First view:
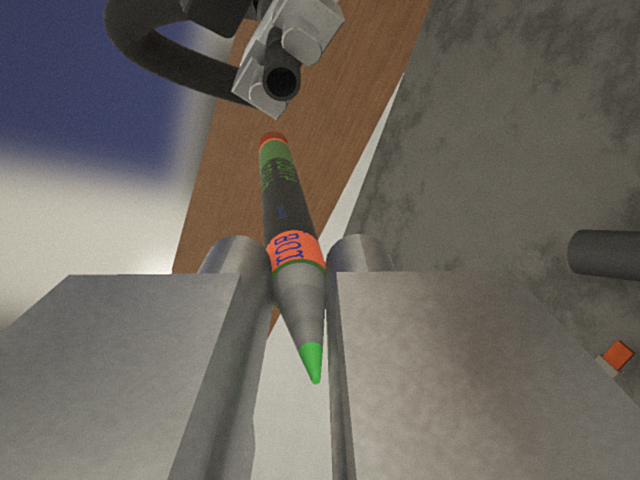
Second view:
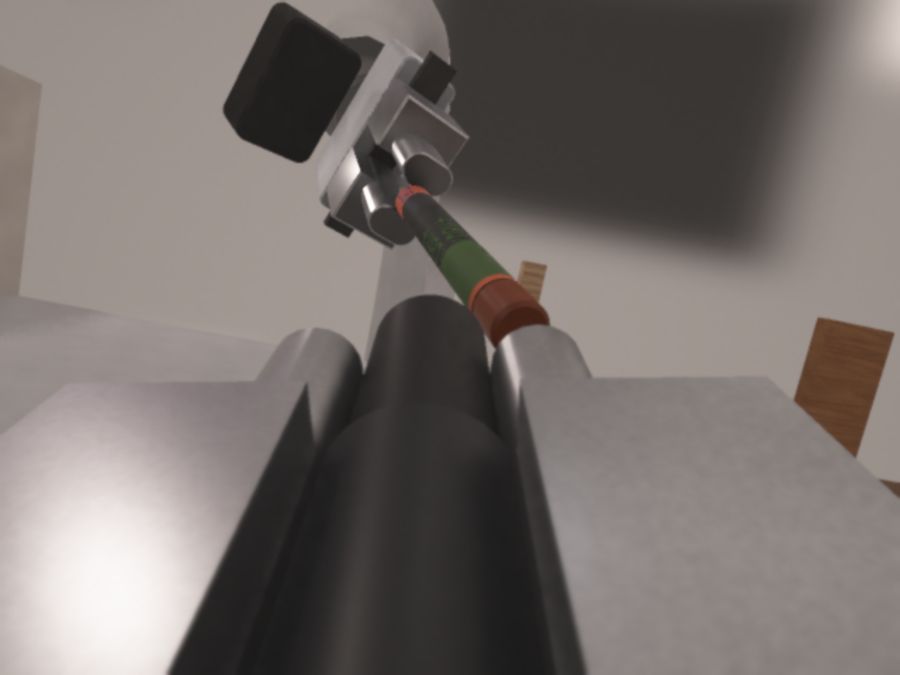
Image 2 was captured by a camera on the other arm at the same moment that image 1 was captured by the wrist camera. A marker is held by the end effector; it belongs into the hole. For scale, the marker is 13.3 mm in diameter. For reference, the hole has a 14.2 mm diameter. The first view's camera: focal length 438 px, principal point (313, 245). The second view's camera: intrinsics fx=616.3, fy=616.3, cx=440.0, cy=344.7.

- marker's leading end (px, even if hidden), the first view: (273, 145)
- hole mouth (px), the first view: (281, 82)
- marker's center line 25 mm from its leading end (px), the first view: (275, 160)
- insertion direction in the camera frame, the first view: [-0.03, -0.63, 0.77]
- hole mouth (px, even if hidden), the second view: (430, 347)
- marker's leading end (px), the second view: (522, 331)
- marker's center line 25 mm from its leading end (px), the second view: (487, 290)
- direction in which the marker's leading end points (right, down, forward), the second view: [0.22, 0.42, -0.88]
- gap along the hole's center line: 26.2 mm
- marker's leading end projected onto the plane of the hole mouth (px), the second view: (538, 389)
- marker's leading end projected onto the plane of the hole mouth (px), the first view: (275, 121)
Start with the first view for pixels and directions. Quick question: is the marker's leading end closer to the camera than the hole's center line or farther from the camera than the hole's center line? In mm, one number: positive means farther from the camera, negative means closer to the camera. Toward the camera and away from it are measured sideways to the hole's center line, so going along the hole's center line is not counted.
19.7
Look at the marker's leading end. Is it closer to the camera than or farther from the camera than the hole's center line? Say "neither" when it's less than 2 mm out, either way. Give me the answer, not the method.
farther
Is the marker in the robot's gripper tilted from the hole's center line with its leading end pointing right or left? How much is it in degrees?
4° left
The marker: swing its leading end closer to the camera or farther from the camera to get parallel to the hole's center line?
closer
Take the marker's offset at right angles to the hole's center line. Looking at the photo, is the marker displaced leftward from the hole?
Yes
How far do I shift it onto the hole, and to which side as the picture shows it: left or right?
1.4 mm to the right
